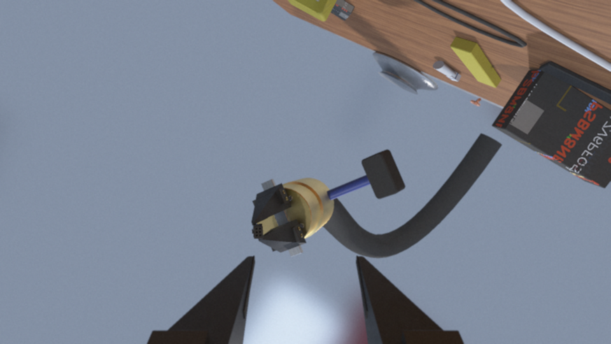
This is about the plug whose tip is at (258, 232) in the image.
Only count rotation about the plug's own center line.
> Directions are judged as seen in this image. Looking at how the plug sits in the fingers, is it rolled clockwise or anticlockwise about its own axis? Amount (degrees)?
19.1 degrees clockwise
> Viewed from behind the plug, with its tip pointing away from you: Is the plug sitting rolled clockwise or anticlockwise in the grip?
Anticlockwise
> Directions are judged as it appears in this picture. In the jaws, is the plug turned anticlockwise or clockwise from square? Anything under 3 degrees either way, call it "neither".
Clockwise
